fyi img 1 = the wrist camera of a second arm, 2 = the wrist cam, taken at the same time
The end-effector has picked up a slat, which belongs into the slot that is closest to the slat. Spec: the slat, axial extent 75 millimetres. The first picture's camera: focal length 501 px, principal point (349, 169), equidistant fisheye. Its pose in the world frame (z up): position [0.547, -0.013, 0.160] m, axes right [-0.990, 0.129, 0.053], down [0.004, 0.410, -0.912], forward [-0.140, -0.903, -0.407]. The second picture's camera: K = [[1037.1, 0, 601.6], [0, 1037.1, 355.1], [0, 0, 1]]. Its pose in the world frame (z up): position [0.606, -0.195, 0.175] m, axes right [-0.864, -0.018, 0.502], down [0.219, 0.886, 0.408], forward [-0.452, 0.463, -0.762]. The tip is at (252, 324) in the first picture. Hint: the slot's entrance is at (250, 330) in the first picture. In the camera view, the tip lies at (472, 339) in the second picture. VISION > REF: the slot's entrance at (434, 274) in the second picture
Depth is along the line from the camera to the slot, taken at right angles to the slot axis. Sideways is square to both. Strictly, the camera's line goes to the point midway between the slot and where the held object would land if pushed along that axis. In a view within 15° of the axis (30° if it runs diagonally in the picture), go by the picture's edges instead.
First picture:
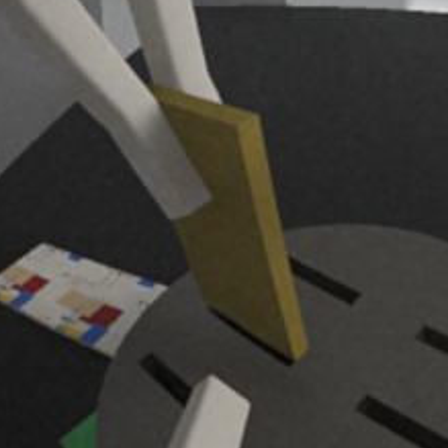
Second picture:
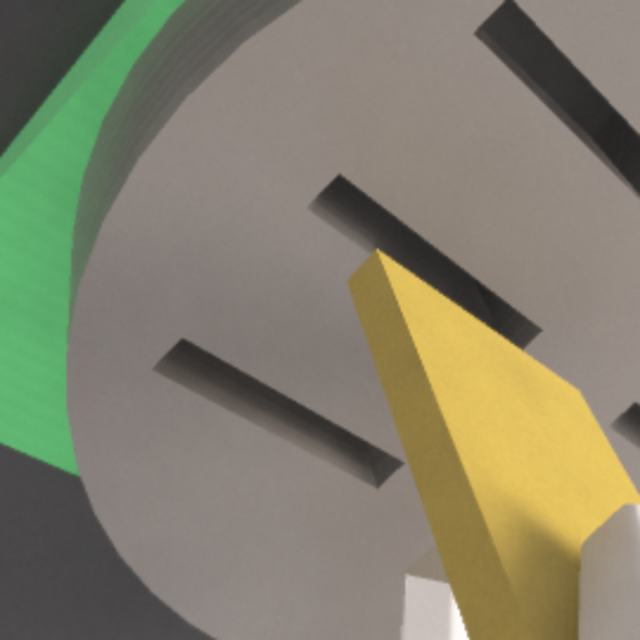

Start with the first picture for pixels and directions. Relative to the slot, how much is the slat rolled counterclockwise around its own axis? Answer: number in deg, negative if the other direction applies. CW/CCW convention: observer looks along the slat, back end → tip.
1.1
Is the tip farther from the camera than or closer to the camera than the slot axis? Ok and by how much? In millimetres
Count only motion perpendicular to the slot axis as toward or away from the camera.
5.9 mm closer
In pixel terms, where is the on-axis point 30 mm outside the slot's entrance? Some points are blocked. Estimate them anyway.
(228, 266)
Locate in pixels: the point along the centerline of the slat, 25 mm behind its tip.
(233, 266)
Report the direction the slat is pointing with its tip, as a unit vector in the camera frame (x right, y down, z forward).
[0.08, 0.83, 0.55]
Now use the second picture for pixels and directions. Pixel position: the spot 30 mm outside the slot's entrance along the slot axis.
(494, 402)
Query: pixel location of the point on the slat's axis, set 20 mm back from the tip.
(515, 429)
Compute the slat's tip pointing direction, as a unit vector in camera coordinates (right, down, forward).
[-0.36, -0.57, 0.74]
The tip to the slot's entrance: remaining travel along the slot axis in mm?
9.4 mm
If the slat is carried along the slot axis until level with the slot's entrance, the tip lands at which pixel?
(455, 303)
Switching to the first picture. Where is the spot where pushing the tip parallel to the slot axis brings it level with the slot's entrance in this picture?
(258, 342)
